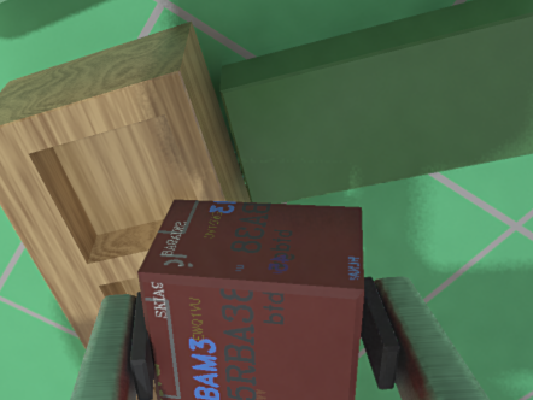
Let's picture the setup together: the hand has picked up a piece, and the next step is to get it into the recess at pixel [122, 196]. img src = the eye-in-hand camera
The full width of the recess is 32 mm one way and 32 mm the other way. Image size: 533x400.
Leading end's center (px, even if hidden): (266, 274)
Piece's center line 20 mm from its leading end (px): (249, 357)
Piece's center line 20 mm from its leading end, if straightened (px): (270, 363)
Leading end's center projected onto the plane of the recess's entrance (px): (261, 182)

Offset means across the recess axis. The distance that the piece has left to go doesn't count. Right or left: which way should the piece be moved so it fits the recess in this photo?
left

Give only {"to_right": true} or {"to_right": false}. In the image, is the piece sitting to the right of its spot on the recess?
{"to_right": true}

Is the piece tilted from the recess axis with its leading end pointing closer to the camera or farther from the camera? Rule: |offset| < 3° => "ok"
ok

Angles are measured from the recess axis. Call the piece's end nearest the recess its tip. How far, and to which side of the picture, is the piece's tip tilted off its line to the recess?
9° to the right

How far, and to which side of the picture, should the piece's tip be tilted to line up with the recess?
9° to the left

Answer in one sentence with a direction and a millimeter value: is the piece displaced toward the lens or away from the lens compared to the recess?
It is displaced 8.5 mm toward the lens.

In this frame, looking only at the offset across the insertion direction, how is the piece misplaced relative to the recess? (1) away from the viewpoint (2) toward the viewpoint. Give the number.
2

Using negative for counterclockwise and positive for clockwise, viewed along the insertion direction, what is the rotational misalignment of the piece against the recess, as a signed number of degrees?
+13°
